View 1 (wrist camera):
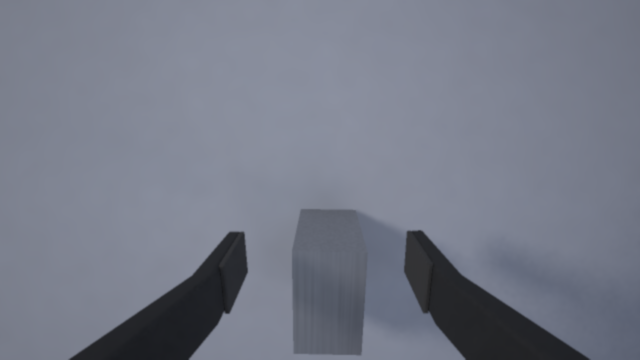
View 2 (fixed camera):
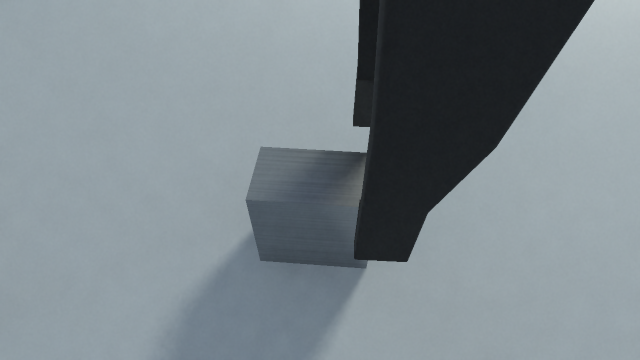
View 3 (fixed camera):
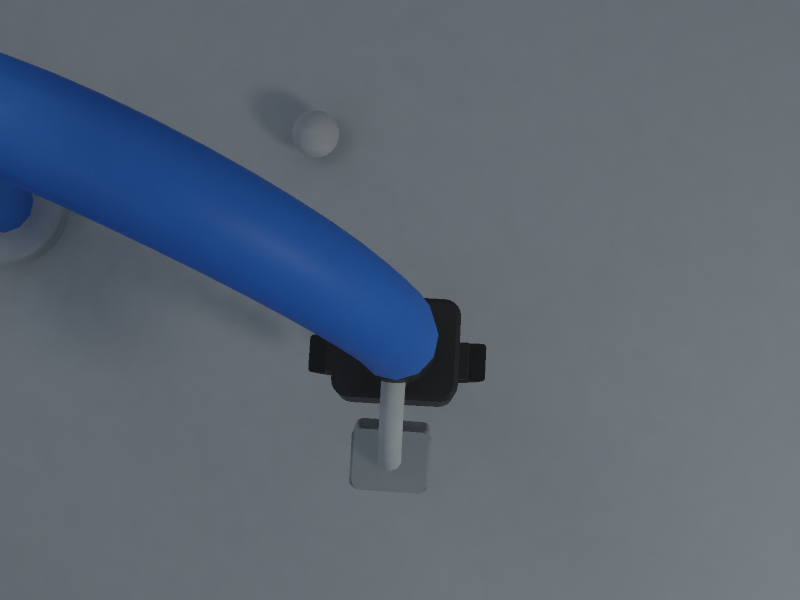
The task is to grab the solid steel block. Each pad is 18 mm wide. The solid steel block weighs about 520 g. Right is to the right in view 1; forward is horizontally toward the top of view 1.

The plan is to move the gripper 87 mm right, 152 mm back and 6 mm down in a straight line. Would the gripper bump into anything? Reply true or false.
true
